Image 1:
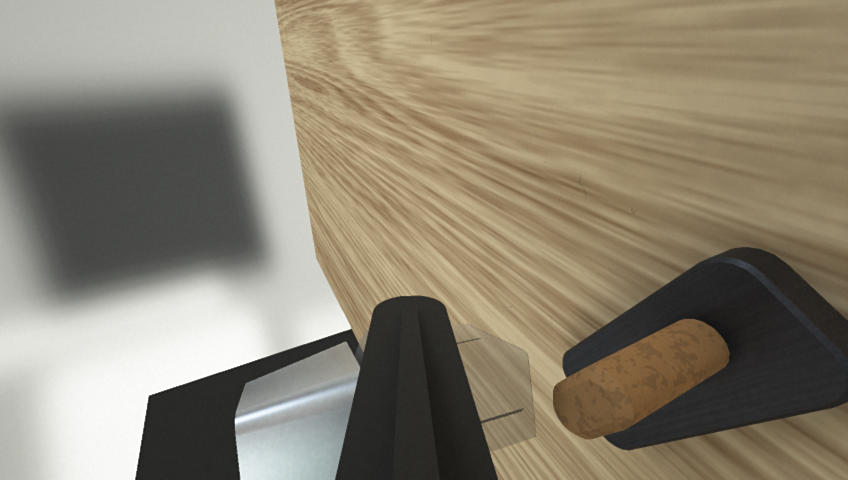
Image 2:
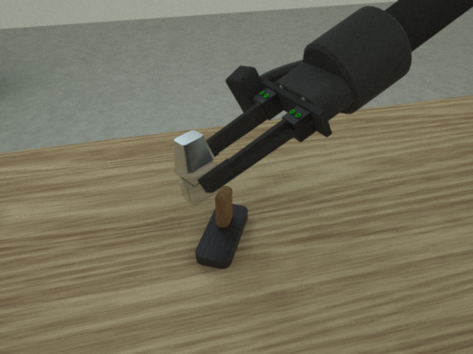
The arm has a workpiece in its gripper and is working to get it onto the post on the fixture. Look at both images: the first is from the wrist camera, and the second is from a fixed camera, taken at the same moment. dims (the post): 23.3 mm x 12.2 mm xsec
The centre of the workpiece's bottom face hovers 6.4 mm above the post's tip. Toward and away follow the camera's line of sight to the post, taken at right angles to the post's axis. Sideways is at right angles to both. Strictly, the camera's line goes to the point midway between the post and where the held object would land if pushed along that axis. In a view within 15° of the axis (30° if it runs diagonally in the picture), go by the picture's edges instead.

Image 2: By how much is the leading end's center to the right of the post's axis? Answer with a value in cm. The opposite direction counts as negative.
-1.8

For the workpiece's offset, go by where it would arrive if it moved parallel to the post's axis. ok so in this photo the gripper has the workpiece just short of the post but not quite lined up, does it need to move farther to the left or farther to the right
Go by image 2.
farther to the right

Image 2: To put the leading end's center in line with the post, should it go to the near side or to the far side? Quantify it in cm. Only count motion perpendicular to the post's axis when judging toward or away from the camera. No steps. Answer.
far side, 0.8 cm

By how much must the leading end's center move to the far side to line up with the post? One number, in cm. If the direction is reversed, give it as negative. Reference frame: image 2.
0.8

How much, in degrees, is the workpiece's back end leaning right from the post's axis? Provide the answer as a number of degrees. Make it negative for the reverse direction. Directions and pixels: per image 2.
-8

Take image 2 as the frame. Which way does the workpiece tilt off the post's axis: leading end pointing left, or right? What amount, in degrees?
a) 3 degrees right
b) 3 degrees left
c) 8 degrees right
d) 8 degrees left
c

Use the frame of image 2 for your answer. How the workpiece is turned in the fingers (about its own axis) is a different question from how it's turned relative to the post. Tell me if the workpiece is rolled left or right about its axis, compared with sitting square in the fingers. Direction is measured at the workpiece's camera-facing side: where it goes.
right

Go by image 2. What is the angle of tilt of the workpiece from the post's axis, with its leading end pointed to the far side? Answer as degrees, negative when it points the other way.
-3

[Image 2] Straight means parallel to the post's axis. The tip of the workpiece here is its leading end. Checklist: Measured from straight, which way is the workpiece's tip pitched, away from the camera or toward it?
The tip is pitched 3° toward the camera.

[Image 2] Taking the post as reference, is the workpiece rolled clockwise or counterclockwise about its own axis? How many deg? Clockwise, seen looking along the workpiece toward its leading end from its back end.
clockwise, 35 degrees

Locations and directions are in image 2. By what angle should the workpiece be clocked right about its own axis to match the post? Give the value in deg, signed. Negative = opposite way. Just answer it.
35
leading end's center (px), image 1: (496, 372)
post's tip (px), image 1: (581, 408)
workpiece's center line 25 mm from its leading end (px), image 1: (397, 397)
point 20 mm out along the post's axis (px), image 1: (501, 452)
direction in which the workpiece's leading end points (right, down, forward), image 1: [0.94, -0.11, 0.32]
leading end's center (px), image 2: (202, 193)
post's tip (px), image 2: (223, 192)
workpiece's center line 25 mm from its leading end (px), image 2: (196, 170)
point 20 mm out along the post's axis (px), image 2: (222, 174)
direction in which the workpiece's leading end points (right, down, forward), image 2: [0.15, 0.81, 0.57]
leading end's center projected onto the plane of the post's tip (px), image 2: (203, 199)
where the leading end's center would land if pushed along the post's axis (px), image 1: (517, 362)
